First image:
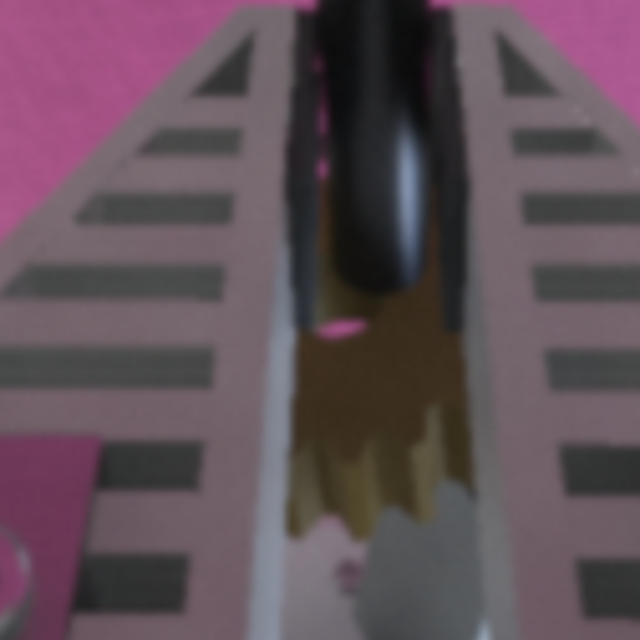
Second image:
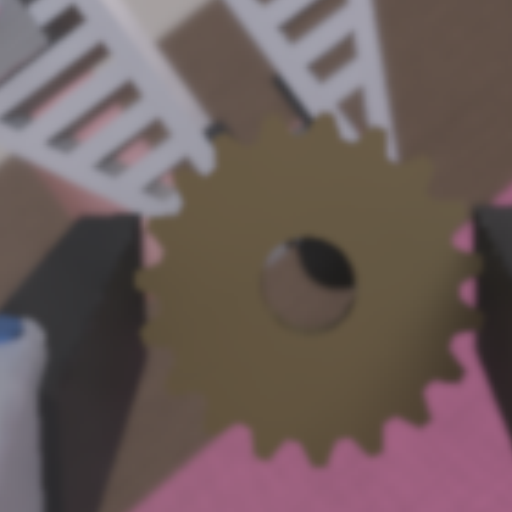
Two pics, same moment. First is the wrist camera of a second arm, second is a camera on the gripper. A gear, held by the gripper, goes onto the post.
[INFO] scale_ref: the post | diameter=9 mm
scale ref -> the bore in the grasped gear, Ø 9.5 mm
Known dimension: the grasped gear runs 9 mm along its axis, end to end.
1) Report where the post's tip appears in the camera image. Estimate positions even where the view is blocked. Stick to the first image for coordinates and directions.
[379, 251]
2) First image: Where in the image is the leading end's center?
[336, 291]
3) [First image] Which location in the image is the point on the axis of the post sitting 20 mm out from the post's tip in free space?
[382, 389]
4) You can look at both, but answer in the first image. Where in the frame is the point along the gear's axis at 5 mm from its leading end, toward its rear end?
[342, 331]
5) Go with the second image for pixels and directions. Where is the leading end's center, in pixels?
[308, 280]
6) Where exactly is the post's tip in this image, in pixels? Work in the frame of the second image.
[338, 249]
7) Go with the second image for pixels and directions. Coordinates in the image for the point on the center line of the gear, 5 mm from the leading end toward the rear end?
[308, 283]
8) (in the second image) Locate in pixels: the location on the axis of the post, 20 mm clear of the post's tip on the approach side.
[344, 287]
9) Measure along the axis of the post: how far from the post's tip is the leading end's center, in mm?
5.3 mm
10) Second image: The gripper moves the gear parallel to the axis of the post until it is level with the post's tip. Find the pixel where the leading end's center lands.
[308, 270]
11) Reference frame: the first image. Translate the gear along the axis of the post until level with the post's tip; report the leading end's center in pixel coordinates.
[334, 252]
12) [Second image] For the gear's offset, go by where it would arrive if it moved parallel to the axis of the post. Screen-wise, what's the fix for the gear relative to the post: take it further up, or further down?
Take it further up on the screen.
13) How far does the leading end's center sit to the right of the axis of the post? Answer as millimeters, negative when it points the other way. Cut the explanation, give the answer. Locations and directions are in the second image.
-3.2
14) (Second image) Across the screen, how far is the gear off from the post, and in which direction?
3.2 mm to the left
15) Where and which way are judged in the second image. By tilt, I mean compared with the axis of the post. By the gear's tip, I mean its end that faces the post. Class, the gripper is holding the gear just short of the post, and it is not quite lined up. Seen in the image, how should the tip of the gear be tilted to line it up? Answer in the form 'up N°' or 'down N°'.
up 8°
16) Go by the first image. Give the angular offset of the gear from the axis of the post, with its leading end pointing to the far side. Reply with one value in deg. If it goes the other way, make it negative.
7
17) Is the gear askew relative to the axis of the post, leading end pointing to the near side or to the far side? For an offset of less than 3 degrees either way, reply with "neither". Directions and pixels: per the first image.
Far side
